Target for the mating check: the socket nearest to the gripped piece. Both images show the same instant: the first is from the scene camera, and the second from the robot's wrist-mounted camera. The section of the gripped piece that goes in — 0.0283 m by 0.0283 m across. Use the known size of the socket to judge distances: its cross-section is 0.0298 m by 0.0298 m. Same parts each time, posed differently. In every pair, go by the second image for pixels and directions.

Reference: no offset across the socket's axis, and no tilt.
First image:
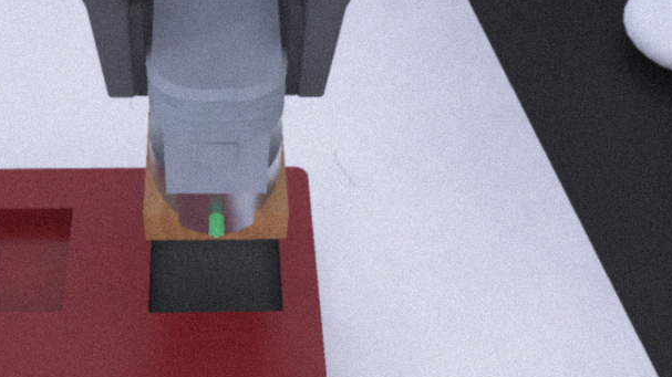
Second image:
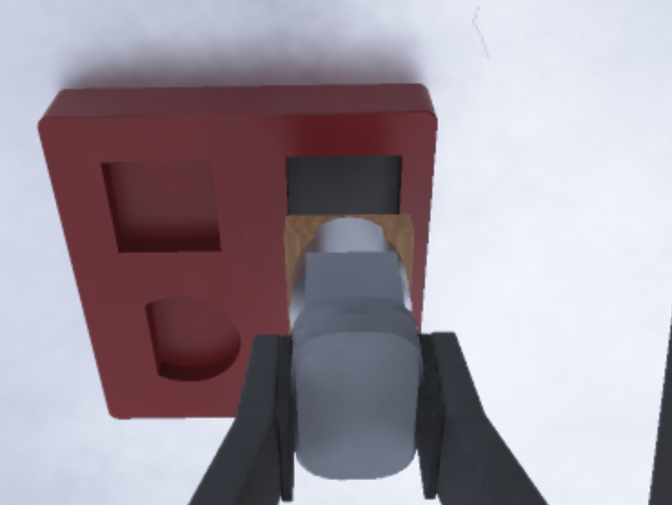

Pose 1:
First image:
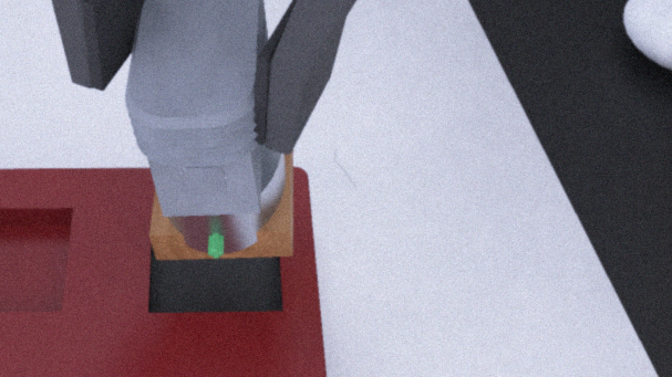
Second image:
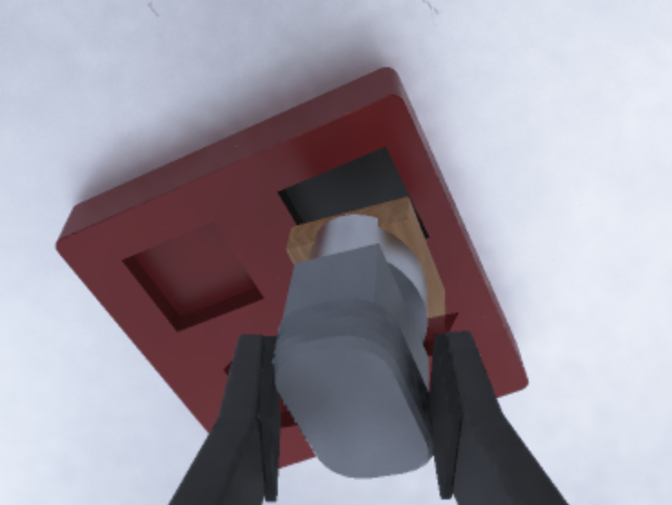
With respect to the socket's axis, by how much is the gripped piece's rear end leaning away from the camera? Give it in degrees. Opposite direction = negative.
+2
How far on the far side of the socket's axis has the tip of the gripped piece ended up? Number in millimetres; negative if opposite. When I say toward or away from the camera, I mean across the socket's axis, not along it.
-0.6
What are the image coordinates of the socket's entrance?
[354, 215]

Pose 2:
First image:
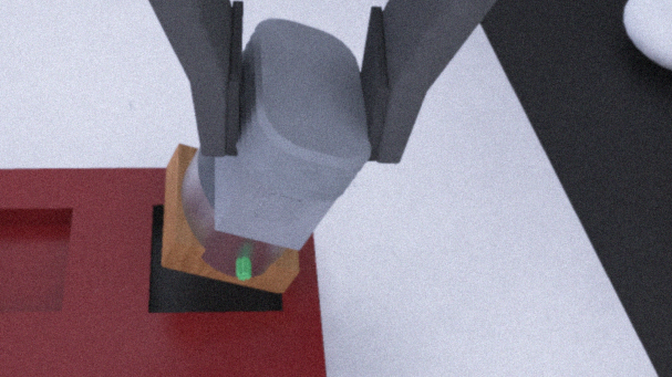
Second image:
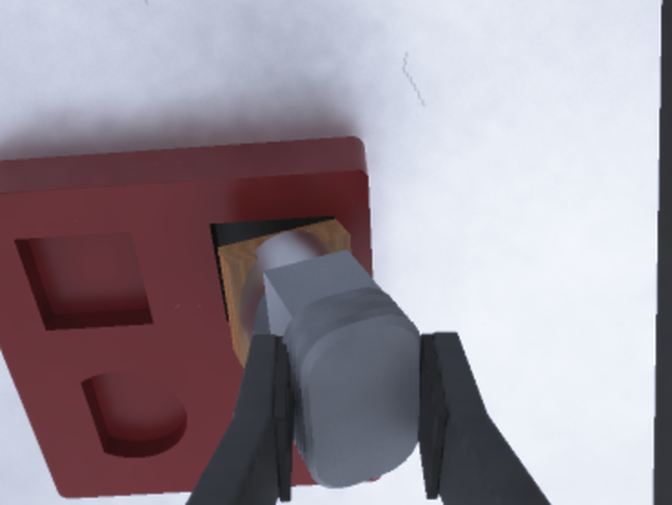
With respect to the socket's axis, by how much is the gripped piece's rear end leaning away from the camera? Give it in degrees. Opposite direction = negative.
-6
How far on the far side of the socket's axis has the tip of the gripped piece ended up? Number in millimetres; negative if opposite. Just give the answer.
-1.9
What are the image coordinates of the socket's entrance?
[278, 271]

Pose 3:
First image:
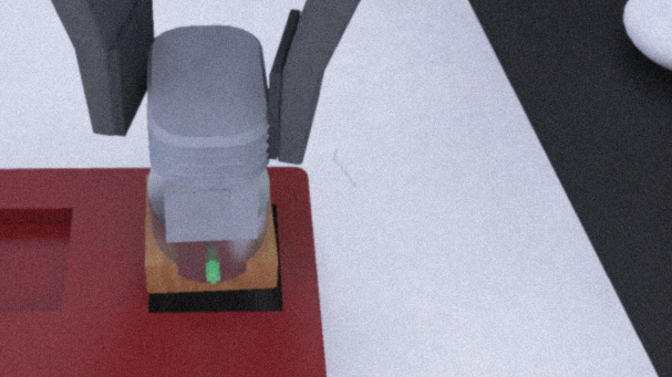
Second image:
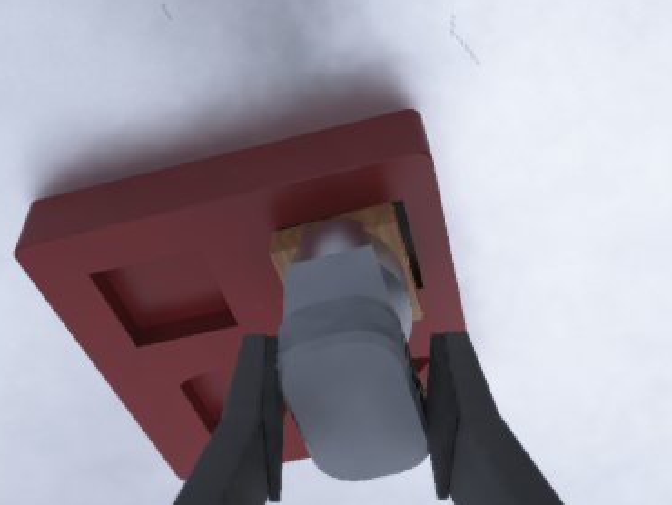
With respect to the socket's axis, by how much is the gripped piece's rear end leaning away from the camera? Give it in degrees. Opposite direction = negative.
-8
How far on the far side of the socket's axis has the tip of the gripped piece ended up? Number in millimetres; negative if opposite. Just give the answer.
-1.3
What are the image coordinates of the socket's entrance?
[353, 259]
